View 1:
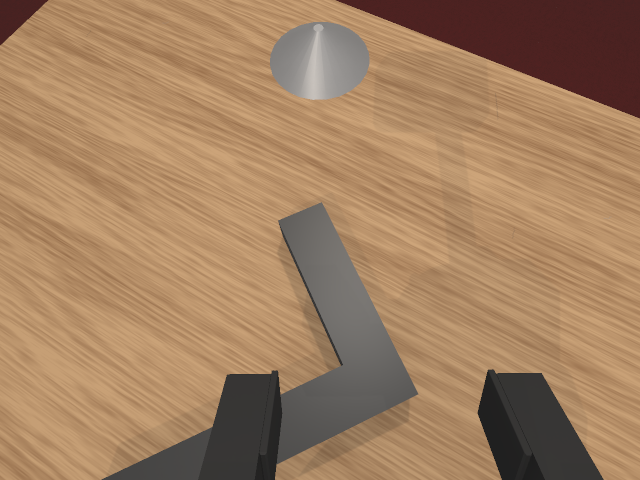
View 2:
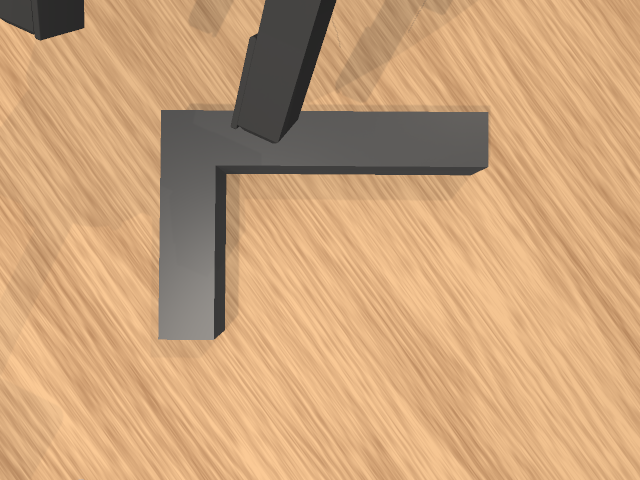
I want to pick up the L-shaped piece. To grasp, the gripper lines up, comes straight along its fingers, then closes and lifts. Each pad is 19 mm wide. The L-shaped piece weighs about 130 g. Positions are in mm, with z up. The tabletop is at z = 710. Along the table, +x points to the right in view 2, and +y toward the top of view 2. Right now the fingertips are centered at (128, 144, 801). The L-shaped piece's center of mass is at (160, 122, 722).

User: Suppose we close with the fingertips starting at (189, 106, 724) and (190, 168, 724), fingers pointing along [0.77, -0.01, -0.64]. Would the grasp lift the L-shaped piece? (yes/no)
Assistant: yes
